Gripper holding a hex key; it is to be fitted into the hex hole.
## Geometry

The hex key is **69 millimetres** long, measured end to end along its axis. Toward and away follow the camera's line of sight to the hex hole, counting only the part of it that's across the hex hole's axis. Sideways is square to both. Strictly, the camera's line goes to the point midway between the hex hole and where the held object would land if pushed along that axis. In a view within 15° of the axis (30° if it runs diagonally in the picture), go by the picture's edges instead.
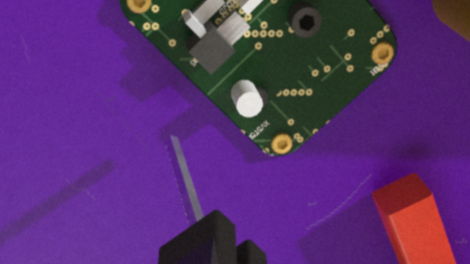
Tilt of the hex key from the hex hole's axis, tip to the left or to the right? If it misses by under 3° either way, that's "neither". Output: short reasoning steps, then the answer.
Tip at [171, 141]
30 mm back along its center line: [188, 196]
If it were straight, that would be at [186, 197]
The difference has a component of 2.9 px to the right
At about 4.41 px/mm, that's 2.9 / 4.41 = 0.7 mm
Its tail end leans asin(0.7 / 30) = 1° that way, so its tip points to the left
=> neither
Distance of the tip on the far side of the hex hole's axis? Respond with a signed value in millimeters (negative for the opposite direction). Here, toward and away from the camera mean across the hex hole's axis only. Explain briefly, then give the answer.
Tip at [171, 141], hex hole at [306, 22]
Gap along the axis ≈ 1.1 mm
Pushed straight in, it lands at [171, 140]
Its miss has a component of 39.5 px further from the camera
Scale that way ≈ 3.74 px/mm
Offset = 39.5 / 3.74 = 10.6 mm
=> +10.6
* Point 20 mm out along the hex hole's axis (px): [329, 48]
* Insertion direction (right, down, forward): [-0.15, -0.55, 0.82]
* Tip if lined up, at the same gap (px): [307, 24]
